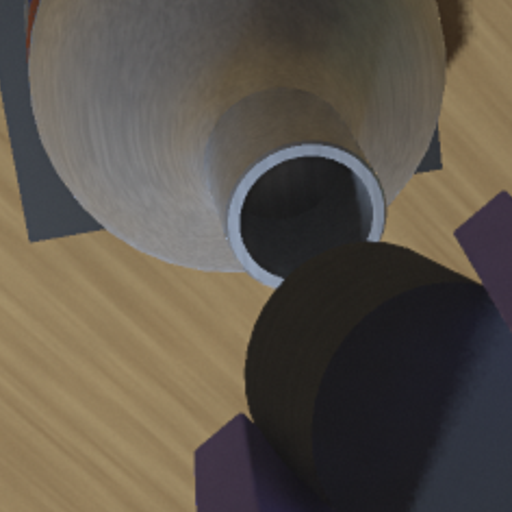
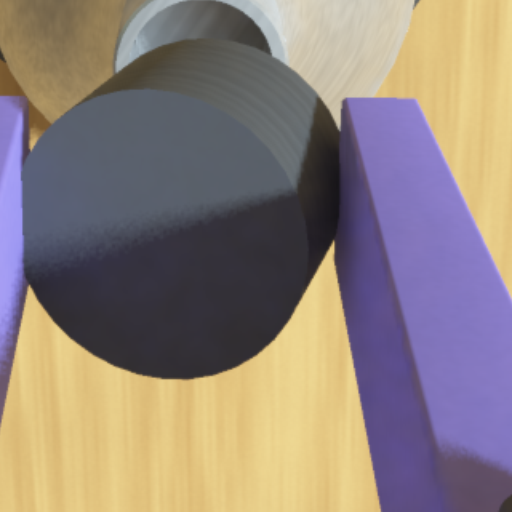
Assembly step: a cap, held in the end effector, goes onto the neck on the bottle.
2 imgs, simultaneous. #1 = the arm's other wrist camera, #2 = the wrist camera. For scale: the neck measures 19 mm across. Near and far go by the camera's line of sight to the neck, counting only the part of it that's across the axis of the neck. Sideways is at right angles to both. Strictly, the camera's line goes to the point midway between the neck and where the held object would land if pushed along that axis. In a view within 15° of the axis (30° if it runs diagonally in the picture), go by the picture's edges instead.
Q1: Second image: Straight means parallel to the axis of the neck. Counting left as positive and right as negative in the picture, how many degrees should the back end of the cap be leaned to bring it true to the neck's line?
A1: -16°
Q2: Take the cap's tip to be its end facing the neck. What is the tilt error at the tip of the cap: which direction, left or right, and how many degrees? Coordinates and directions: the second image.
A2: Right, 16°
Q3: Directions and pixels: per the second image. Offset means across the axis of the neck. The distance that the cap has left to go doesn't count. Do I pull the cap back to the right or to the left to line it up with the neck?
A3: left
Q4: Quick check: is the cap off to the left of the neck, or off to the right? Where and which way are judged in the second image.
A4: It's off to the right.
